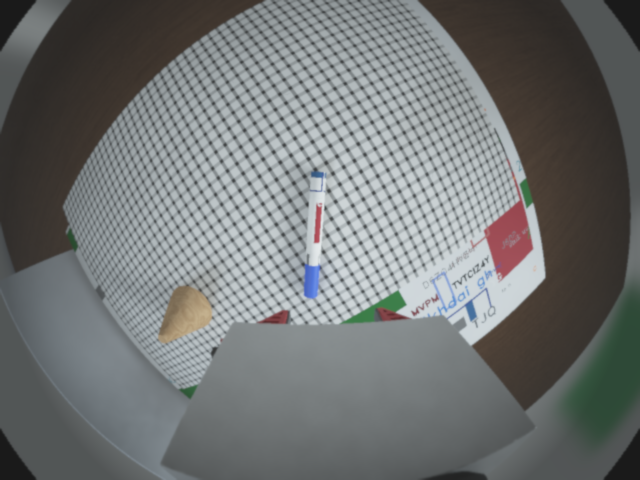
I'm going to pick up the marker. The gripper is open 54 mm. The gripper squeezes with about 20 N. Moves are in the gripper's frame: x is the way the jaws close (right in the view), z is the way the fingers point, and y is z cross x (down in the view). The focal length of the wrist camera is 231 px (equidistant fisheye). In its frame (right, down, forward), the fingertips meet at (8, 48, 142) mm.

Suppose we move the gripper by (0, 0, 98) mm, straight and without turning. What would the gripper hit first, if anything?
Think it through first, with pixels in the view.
Path of the gripper's tip: (333, 315) to (326, 264)
Height above the table: 125 mm to 27 mm
Nothing is in the way.
Answer: Nothing

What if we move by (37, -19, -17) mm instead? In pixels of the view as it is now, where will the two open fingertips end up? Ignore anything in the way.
(354, 301) and (441, 295)

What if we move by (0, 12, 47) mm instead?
(297, 297) and (360, 296)

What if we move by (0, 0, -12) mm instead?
(288, 326) and (378, 323)

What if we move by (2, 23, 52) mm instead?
(300, 306) and (361, 305)

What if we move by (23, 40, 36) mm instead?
(324, 331) and (386, 328)

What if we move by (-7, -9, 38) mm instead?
(286, 280) and (355, 279)

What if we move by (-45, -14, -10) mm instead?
(215, 302) and (302, 305)

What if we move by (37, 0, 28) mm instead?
(343, 295) and (410, 291)
